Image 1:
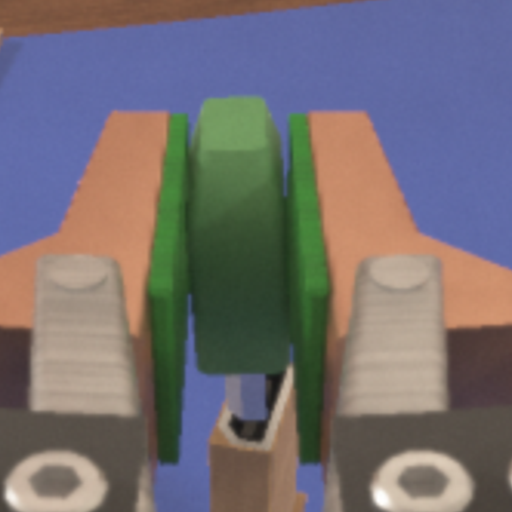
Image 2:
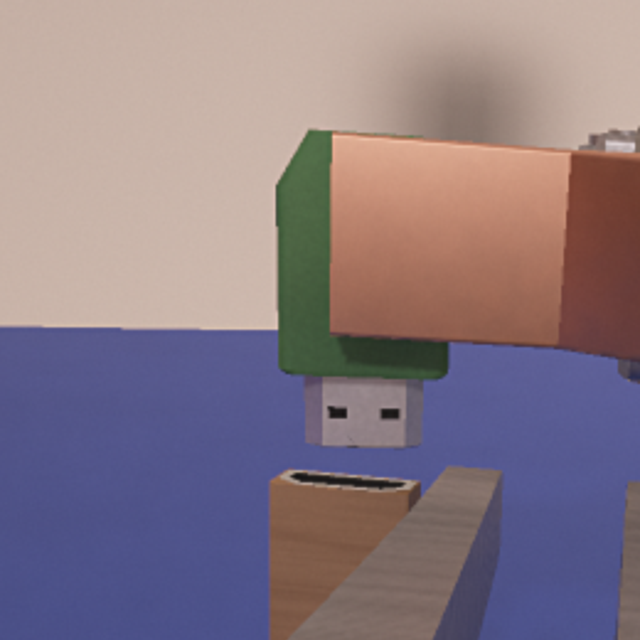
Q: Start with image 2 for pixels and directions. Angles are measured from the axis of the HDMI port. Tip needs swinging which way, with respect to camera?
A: Toward the camera.

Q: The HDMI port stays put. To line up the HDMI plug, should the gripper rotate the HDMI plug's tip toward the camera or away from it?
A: Rotate the tip 2° toward the camera.

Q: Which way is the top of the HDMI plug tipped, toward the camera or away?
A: toward

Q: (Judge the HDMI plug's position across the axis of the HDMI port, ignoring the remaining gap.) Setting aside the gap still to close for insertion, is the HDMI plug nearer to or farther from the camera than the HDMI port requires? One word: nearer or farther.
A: nearer

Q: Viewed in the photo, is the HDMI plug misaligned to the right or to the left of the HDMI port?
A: Right

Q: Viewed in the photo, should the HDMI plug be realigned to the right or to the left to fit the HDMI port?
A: Left
